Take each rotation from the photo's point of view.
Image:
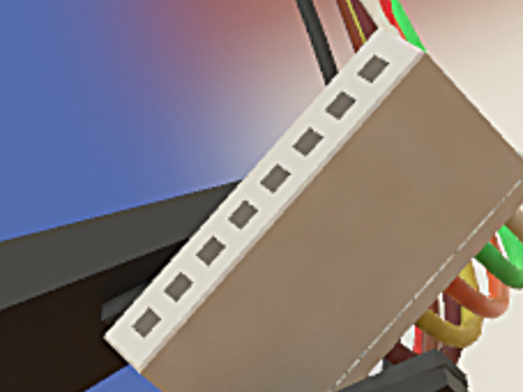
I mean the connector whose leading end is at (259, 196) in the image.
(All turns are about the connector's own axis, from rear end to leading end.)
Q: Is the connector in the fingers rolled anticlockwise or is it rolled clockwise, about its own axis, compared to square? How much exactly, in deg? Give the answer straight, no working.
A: 32° anticlockwise

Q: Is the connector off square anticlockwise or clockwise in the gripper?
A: anticlockwise
